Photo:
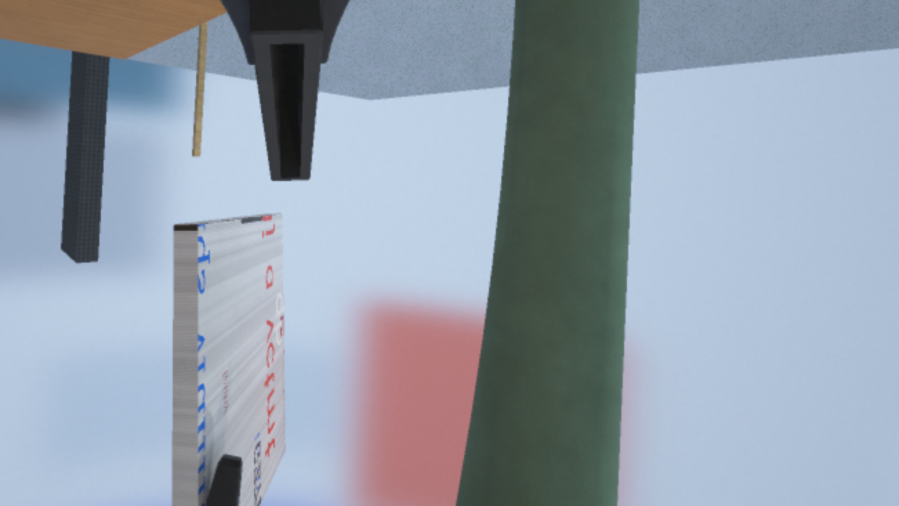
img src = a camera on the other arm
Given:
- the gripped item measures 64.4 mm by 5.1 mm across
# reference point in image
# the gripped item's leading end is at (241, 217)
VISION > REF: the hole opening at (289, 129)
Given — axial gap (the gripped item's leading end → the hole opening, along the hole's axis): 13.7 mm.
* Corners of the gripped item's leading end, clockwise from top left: (173, 224), (267, 213), (282, 213), (198, 223)
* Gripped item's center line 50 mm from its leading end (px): (243, 421)
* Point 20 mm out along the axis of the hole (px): (291, 217)
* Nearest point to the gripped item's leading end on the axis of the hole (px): (290, 188)
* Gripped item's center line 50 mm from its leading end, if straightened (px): (238, 442)
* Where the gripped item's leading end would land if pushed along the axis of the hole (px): (242, 166)
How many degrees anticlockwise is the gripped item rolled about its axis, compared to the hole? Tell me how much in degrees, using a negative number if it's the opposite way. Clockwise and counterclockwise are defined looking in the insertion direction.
13
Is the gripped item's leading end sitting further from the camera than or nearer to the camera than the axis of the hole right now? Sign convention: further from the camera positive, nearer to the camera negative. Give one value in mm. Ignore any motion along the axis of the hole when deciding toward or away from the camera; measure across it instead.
23.2
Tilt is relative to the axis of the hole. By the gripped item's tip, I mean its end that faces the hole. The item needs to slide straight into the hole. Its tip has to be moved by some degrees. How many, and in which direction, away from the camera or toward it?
17 degrees, away from the camera.
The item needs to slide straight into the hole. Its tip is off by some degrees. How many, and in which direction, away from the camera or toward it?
17 degrees, toward the camera.
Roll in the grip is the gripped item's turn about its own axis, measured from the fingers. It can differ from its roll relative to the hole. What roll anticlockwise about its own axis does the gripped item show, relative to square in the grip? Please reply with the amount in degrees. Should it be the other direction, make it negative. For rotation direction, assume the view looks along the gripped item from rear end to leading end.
13
